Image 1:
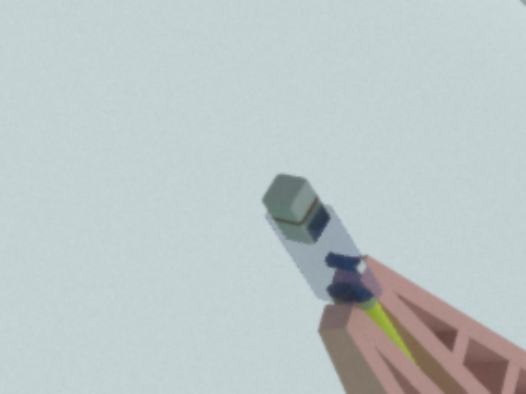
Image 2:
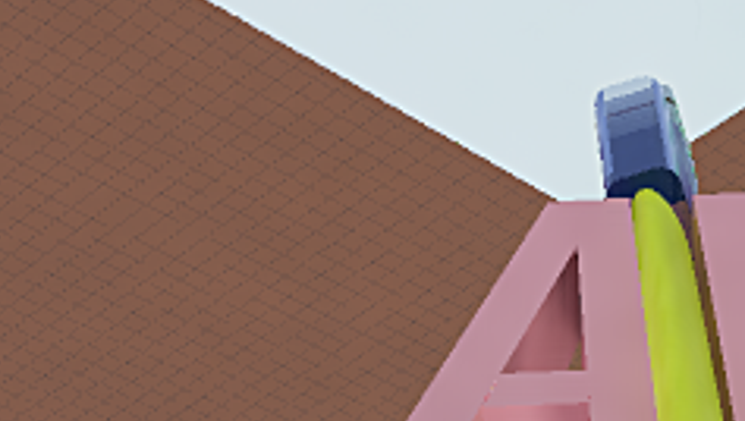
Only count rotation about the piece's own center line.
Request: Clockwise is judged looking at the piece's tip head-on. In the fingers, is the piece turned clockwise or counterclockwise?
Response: Clockwise
